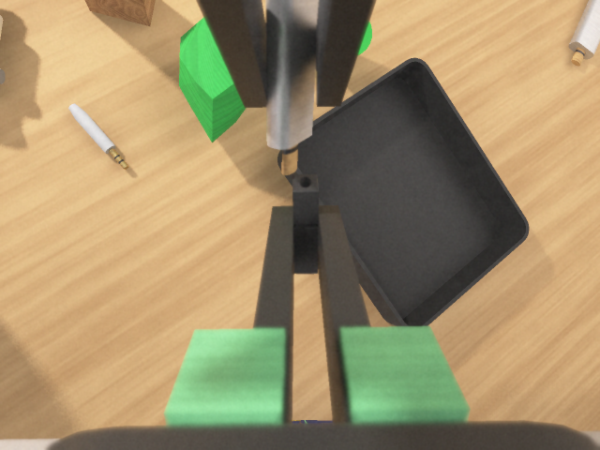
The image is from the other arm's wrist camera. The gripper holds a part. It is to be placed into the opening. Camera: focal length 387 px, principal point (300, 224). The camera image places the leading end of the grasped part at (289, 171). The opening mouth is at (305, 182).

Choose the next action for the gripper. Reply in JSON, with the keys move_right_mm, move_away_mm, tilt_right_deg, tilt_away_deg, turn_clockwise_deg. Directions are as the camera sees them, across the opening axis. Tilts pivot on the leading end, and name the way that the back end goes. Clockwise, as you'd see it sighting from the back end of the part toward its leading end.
{"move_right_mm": 5.6, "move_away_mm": -6.7, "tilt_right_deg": -3, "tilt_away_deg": 1, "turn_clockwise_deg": -30}
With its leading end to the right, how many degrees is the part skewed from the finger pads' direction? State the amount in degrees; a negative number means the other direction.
-3
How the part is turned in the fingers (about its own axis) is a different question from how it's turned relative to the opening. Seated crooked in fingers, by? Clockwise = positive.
+30°
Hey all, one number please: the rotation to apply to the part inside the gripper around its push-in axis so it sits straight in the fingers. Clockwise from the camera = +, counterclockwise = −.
-30°
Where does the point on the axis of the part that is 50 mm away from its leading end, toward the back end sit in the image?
(293, 17)
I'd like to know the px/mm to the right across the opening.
2.8
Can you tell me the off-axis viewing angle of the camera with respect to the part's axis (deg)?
65°
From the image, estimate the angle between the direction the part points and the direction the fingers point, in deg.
56°
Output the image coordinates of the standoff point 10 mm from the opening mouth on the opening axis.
(305, 155)
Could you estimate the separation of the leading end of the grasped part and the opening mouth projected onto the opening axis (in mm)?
1.3 mm
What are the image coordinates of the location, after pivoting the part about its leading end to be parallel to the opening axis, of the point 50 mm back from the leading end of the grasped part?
(285, 17)
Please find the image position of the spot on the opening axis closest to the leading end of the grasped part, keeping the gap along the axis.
(305, 178)
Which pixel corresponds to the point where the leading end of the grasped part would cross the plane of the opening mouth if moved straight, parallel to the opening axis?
(289, 174)
